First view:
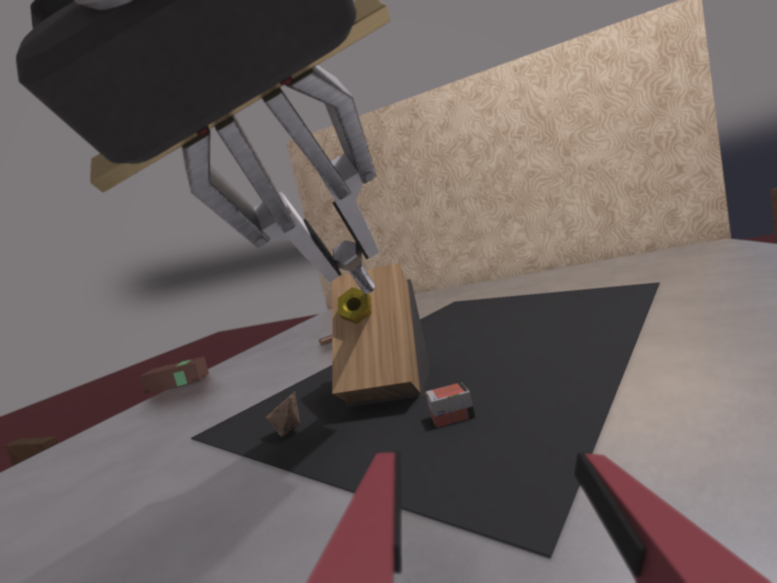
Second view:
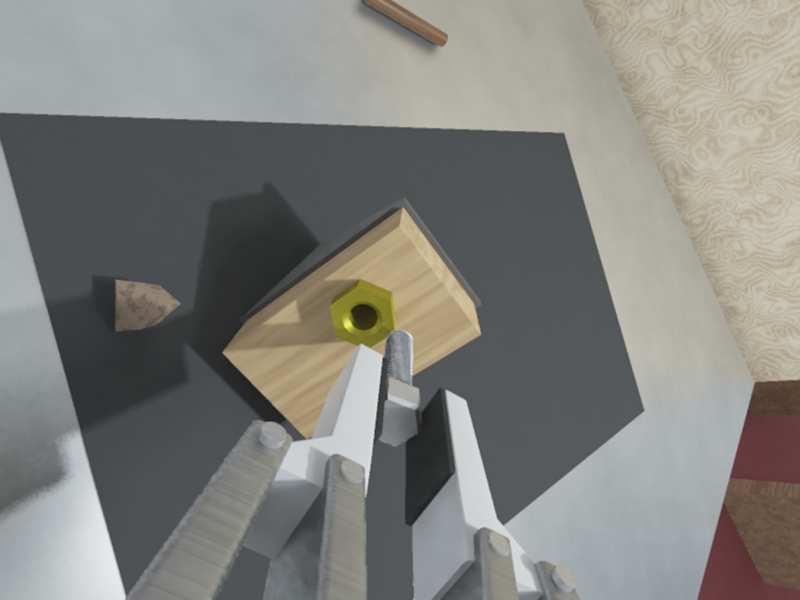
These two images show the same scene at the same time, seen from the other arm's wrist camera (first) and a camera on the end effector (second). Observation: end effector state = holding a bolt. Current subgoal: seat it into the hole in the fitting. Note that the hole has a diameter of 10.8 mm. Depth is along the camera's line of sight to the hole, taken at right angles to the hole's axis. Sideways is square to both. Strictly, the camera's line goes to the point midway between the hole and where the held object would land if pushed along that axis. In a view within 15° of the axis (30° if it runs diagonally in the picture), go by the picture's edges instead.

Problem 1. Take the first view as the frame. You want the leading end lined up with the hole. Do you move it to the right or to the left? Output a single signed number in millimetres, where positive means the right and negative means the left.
-15.1
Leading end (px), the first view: (368, 287)
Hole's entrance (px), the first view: (352, 302)
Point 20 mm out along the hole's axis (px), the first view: (341, 289)
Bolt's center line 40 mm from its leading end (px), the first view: (348, 256)
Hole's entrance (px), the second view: (362, 319)
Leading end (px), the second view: (399, 341)
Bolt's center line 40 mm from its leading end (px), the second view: (393, 409)
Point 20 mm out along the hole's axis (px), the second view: (355, 345)
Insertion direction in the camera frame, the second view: [0.05, -0.40, 0.91]
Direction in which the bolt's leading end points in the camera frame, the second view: [0.06, -0.42, 0.91]
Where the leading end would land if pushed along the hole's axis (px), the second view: (400, 336)
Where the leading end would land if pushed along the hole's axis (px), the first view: (370, 290)
